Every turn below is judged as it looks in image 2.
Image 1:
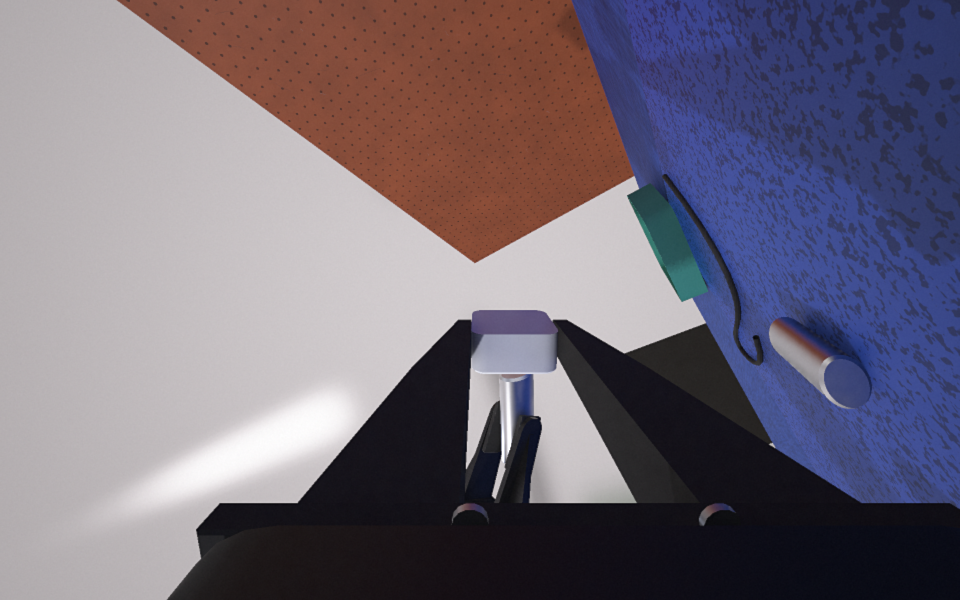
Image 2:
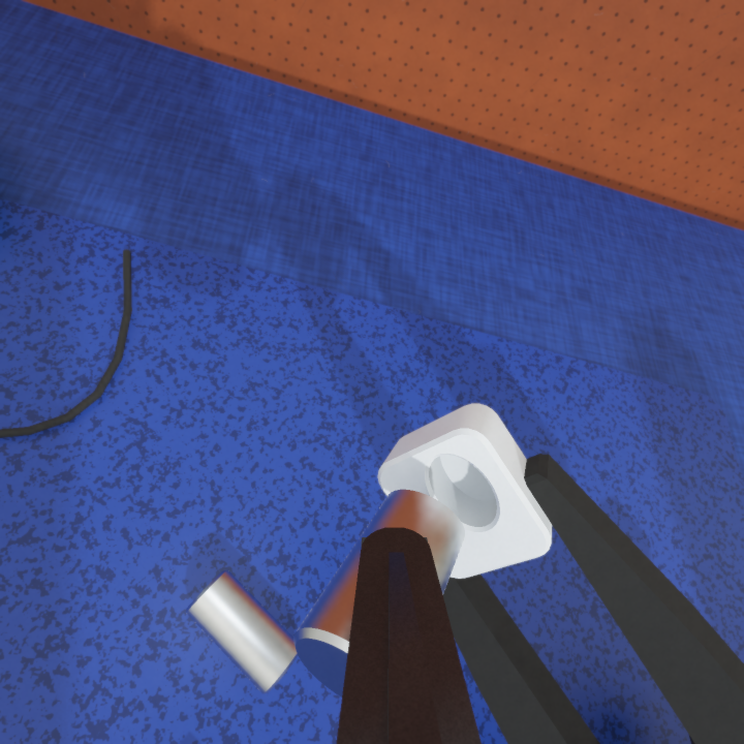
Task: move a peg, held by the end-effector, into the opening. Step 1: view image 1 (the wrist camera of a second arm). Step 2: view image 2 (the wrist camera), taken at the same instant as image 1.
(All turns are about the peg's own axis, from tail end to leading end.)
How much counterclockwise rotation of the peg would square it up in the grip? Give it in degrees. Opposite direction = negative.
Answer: 16
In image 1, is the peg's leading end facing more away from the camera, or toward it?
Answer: Toward
